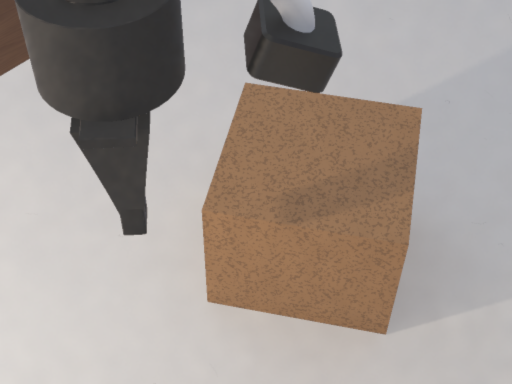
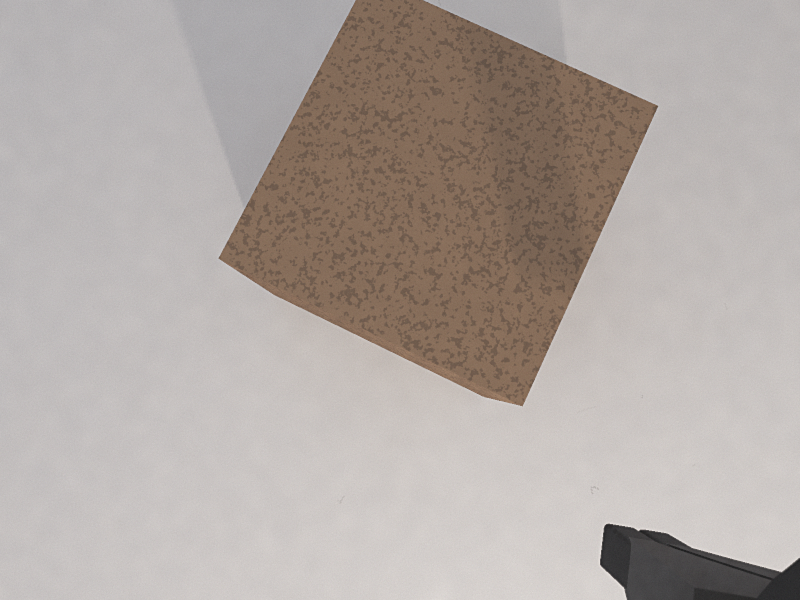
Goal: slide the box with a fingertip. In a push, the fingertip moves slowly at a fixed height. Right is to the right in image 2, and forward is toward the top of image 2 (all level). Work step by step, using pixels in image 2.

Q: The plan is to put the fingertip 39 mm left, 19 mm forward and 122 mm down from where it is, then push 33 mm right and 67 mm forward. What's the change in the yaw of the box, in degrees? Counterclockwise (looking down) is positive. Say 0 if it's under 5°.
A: Center of mass: (434, 215)
Path: (460, 441) to (521, 308)
Looking along the push, its line passes 59 mm right of the center of mass.
Pushing on the right turns it counterclockwise.
Answer: 30
